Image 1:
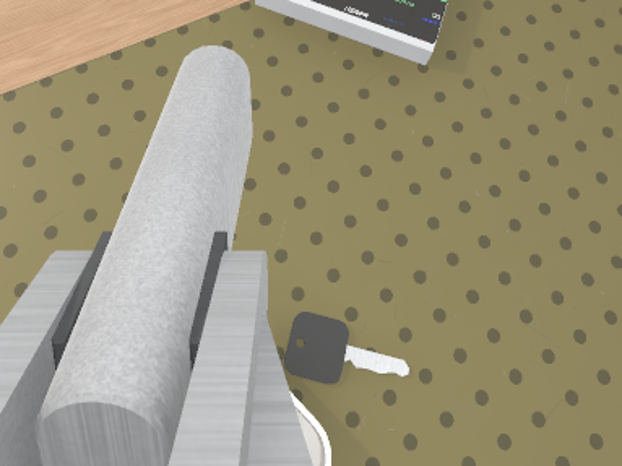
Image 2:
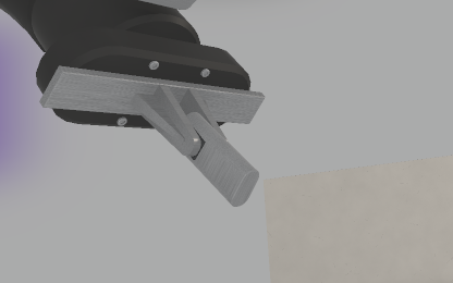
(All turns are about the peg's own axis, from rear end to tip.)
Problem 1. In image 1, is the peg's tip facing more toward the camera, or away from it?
away

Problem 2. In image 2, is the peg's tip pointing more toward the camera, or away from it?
toward
